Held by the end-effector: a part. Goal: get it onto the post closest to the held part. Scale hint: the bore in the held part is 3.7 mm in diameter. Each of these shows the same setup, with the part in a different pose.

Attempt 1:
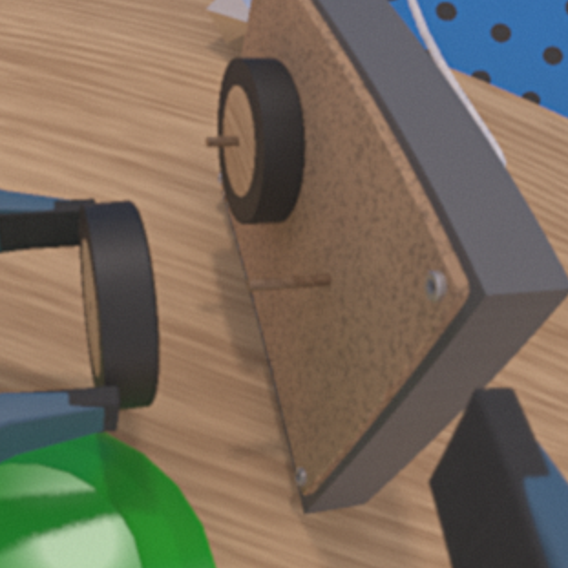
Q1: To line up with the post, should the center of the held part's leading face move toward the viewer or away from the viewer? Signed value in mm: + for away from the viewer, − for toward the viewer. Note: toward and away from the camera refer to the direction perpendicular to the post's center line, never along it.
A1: -2.5

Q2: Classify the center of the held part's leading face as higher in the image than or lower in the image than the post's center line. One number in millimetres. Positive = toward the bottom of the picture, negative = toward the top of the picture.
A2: +2.7

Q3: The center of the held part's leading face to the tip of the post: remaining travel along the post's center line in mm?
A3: 29.4 mm

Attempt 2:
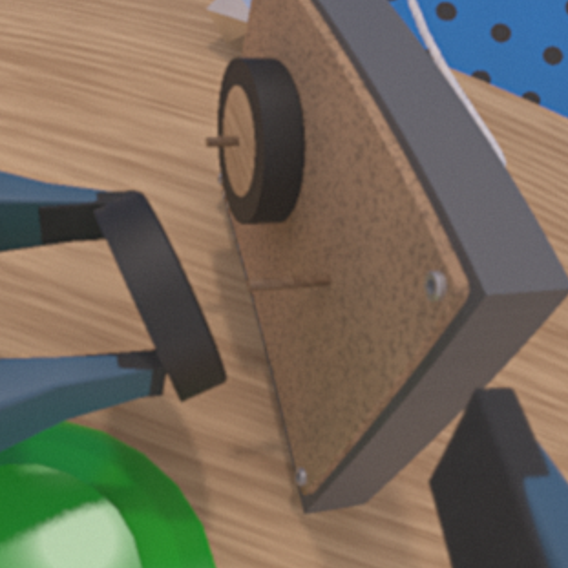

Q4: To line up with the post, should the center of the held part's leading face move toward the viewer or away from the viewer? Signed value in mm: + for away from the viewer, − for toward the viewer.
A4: +1.6

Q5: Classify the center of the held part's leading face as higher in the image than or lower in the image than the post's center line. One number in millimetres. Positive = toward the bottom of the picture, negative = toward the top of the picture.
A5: -1.1

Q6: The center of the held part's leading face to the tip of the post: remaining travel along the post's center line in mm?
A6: 17.9 mm

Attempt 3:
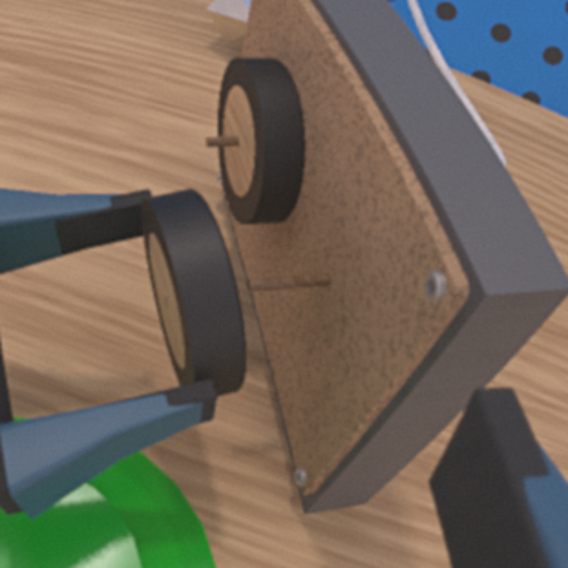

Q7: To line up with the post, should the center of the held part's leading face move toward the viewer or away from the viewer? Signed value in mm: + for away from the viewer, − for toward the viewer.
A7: +0.8

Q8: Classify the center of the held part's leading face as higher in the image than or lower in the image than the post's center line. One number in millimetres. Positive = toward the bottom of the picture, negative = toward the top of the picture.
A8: +0.6

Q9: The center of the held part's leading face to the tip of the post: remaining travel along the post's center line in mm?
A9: 9.7 mm

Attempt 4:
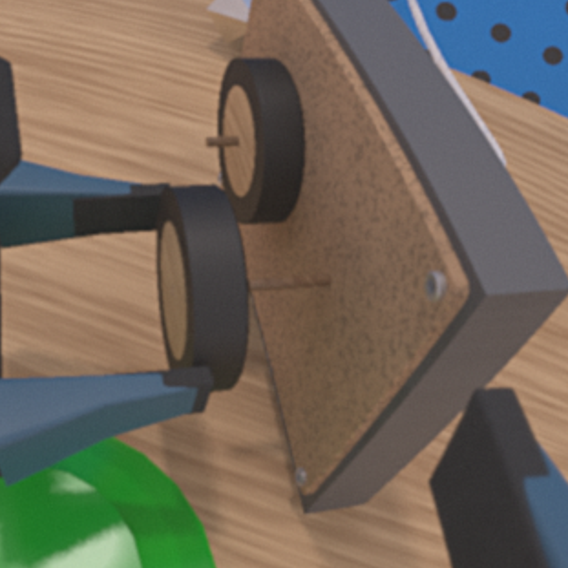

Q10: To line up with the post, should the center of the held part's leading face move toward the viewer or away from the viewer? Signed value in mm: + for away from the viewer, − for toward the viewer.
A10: 0.0

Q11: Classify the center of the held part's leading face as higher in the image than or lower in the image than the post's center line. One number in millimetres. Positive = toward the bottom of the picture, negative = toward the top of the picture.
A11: 0.0

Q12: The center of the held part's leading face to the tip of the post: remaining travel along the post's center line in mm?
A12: 7.6 mm

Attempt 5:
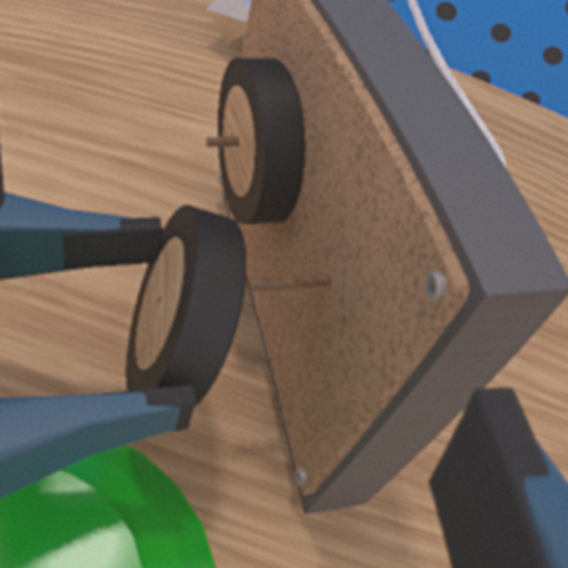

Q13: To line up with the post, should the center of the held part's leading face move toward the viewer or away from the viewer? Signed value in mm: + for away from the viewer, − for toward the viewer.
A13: -5.1

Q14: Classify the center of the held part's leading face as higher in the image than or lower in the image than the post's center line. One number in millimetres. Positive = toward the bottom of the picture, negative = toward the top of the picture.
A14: +7.1

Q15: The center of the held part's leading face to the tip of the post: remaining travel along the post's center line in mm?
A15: 11.9 mm

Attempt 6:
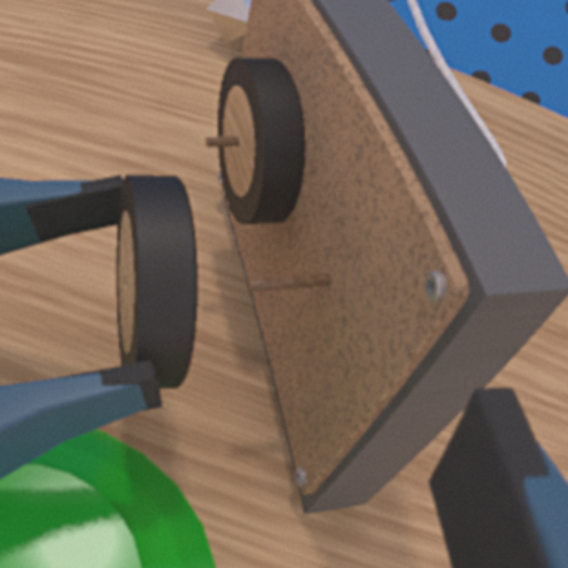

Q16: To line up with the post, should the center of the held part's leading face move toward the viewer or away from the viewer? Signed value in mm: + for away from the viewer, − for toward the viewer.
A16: +2.9

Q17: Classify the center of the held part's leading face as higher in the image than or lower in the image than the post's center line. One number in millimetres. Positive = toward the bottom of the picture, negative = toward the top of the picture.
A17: -2.2

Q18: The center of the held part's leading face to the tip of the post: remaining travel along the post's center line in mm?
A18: 20.1 mm

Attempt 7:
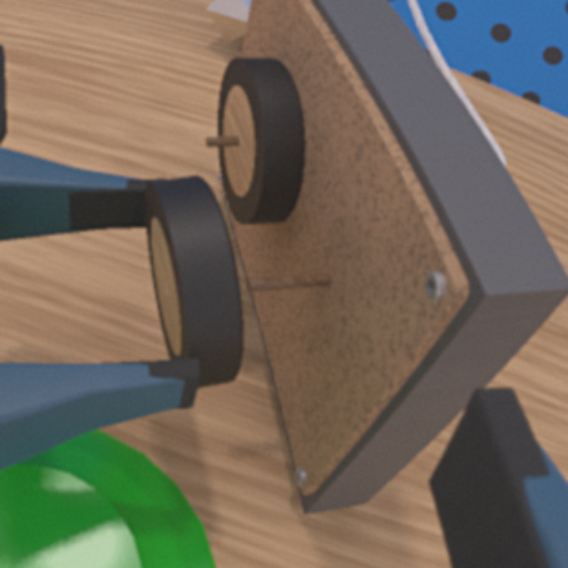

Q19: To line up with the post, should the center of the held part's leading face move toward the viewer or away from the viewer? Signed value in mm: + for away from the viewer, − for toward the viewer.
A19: +2.0

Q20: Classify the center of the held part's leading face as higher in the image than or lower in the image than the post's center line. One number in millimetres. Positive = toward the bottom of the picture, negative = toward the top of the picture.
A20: -2.4

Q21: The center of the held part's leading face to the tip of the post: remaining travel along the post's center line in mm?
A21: 9.7 mm
